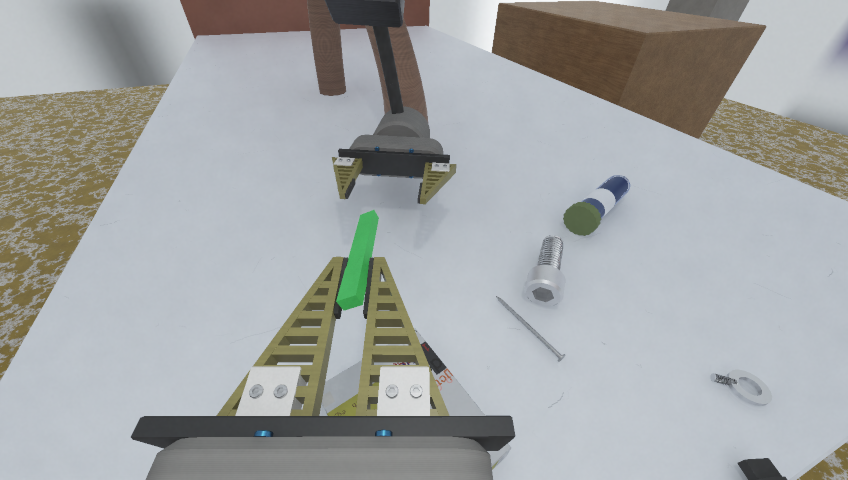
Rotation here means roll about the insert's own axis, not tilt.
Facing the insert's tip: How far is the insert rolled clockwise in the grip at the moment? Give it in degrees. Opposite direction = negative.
23.4

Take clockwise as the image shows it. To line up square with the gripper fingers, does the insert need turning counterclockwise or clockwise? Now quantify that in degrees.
clockwise, 23.4°

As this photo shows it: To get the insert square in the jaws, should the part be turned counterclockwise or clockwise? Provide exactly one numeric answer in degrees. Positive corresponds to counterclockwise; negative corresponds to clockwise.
-23.4

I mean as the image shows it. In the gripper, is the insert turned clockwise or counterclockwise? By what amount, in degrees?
counterclockwise, 23.4°
